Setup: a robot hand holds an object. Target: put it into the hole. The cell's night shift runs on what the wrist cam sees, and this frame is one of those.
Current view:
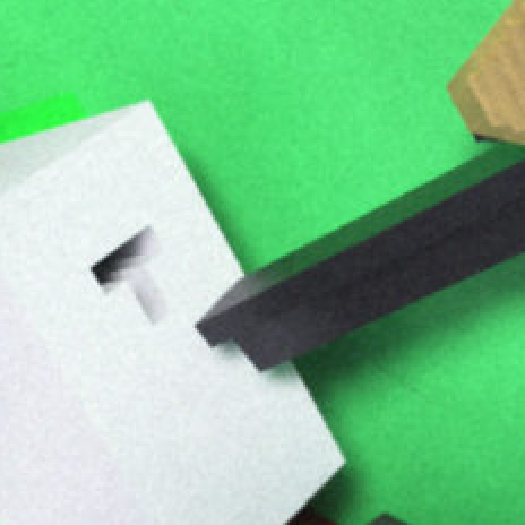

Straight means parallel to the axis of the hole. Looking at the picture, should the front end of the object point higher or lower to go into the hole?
higher
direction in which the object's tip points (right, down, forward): [-0.73, 0.35, 0.59]
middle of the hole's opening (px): (141, 282)
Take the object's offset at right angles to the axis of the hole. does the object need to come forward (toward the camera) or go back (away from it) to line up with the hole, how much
forward, 8.4 mm
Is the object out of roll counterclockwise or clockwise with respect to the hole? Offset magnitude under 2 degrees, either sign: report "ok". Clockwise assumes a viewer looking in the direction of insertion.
counterclockwise
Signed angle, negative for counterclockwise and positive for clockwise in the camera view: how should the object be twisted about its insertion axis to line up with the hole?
4°
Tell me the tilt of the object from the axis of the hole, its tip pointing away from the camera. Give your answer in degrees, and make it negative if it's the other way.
-3
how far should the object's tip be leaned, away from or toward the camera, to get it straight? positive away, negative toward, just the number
+3°
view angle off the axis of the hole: 36 degrees
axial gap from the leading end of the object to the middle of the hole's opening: 3.1 mm
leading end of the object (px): (239, 335)
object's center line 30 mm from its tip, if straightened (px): (459, 305)
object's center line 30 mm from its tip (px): (453, 231)
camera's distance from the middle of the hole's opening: 16.0 cm
